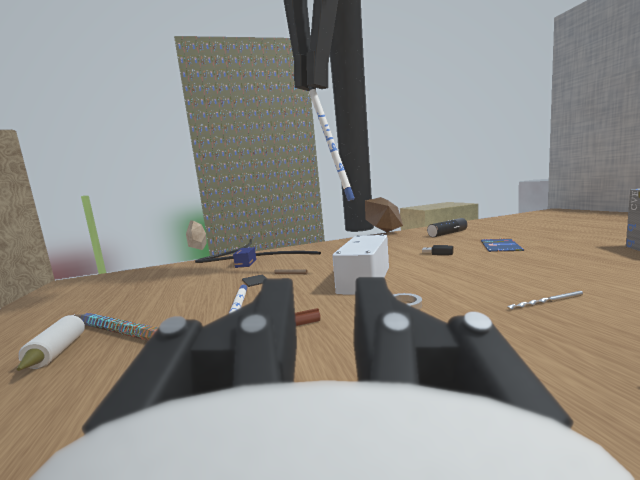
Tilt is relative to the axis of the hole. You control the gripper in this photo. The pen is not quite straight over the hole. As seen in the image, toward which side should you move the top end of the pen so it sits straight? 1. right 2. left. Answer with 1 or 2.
1

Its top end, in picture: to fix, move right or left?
right

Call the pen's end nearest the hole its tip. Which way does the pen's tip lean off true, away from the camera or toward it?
Toward

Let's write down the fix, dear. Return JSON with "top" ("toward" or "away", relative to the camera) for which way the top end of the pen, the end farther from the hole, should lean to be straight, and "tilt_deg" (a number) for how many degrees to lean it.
{"top": "toward", "tilt_deg": 9.3}

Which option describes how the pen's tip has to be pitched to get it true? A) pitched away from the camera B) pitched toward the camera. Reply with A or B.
A
